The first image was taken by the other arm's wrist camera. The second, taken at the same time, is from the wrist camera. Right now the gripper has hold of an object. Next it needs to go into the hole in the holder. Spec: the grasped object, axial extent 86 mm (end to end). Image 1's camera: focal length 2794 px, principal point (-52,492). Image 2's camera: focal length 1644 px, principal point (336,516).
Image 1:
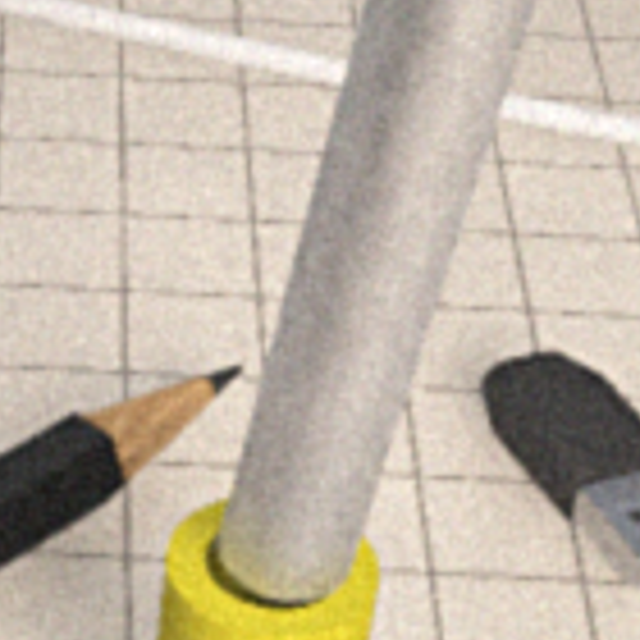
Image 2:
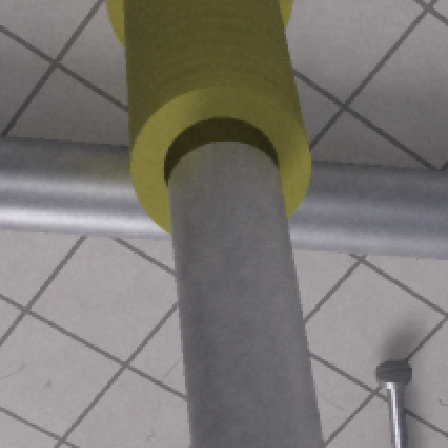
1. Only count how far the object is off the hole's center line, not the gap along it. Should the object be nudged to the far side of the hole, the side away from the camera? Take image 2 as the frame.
No
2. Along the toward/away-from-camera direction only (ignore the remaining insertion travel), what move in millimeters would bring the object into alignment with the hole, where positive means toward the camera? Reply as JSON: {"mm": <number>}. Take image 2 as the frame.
{"mm": 0.9}
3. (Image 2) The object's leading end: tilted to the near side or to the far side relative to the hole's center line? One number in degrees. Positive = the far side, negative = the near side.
-7
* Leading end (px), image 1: (284,551)
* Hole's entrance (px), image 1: (272,563)
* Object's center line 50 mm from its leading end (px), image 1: (435,47)
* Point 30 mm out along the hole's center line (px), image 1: (316,259)
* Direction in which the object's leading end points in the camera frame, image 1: [-0.12, 0.69, 0.71]
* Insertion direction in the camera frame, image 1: [-0.03, 0.77, 0.64]
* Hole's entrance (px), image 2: (221,169)
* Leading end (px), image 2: (224,188)
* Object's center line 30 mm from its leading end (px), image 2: (253,413)
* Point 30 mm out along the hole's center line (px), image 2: (244,355)
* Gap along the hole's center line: 1.9 mm
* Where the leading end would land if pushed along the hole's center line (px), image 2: (223,178)
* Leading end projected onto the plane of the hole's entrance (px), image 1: (282,569)
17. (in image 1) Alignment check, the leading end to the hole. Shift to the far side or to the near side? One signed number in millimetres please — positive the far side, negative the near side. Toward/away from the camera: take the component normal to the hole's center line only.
0.5
